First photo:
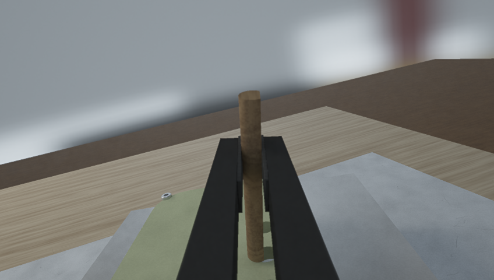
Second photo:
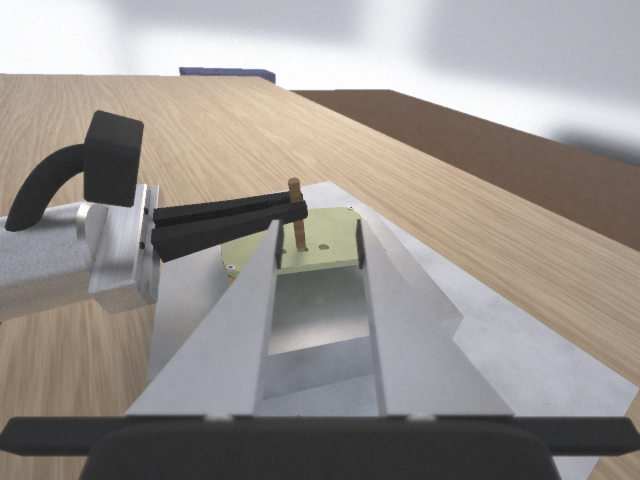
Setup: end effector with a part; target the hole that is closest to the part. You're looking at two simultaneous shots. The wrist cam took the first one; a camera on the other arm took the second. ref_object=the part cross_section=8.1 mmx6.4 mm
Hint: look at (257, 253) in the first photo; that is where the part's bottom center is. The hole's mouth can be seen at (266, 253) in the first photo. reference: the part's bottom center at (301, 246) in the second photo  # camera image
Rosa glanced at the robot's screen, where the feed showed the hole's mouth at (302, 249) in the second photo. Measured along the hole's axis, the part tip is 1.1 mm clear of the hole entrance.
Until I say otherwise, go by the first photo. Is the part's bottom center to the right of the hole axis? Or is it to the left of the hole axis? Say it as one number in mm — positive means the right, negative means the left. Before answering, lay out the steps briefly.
Bottom at (257, 253), hole at (266, 253)
Gap along the axis ≈ 1.1 mm
Pushed straight in, it lands at (258, 256)
Its miss has a component of 8.7 px to the left
Scale that way ≈ 2.52 px/mm
Offset = 8.7 / 2.52 = 3.5 mm
Final answer: -3.5
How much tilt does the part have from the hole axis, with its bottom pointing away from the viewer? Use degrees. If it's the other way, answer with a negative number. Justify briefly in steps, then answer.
If it were straight, the part would be seen about 52° from end-on
It's seen about 41° from end-on
Its rear end leans 52 - 41 = 11° toward the viewer, so its bottom points away from the viewer
Final answer: 11
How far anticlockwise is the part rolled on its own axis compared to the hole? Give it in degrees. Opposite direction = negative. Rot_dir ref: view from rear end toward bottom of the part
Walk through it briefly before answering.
Across its bottom, its midline runs from (249, 254) to (265, 253)
Matched to the hole, that would run from (249, 254) to (265, 253)
So it's rolled about 0°
Final answer: 0
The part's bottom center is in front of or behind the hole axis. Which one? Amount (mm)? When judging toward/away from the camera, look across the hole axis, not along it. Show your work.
The first photo: bottom at (257, 253), hole at (266, 253)
The second photo: bottom at (301, 246), hole at (302, 249)
Let g be the gap along the axis, d the offset away from the first photo's camera, and s the offset to the right in the first photo
s ≈ -3.5 mm
In the first photo it looks 0.7 mm out along the axis: 0.79 g + 0.61 d + 0.01 s = 0.7
In the second photo it looks -1.6 mm across the axis (right is positive): 0.91 d + 0.4 s = -1.6
Solving: g = 1.1 mm, d = -0.2 mm
Final answer: in front, 0.2 mm
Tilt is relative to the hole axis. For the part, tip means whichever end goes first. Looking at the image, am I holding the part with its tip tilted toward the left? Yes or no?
Yes
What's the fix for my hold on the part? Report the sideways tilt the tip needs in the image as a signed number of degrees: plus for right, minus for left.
8°
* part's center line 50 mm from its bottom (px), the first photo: (253, 143)
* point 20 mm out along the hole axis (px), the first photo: (257, 210)
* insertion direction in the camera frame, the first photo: [0.19, 0.94, 0.29]
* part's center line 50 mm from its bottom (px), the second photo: (295, 199)
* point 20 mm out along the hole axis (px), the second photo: (304, 229)
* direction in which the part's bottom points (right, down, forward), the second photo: [0.03, 0.69, 0.72]
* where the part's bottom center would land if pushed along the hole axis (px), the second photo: (301, 247)
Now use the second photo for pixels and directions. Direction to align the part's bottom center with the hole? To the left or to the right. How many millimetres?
right, 1.6 mm
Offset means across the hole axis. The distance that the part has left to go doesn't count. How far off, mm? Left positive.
1.6 mm
